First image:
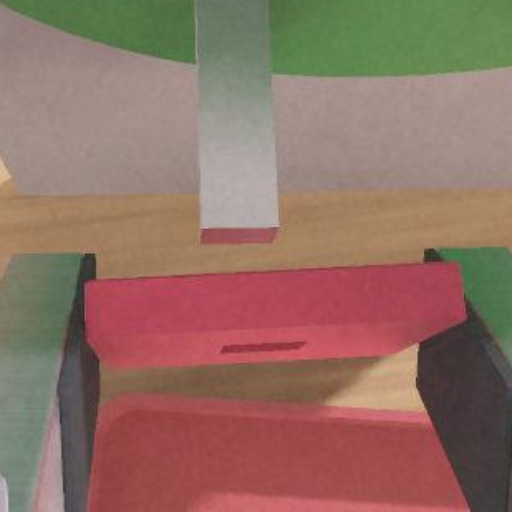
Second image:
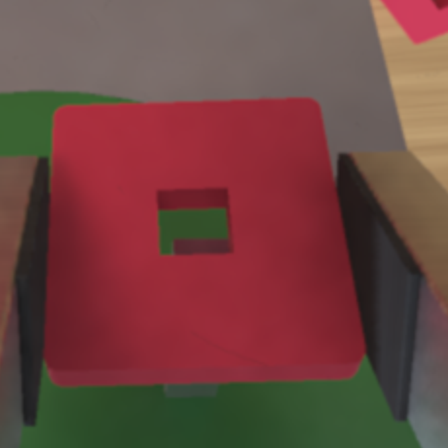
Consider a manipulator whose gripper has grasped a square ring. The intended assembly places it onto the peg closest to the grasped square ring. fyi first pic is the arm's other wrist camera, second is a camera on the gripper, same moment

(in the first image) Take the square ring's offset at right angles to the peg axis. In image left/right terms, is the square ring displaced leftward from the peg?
No

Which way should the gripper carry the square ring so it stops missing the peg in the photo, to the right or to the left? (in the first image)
It should carry it to the left.

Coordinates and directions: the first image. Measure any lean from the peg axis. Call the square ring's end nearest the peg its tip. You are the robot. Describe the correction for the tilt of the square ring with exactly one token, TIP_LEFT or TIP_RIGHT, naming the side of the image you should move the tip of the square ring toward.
TIP_RIGHT

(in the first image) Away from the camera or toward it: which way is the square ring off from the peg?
away

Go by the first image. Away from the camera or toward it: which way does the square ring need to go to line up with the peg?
toward
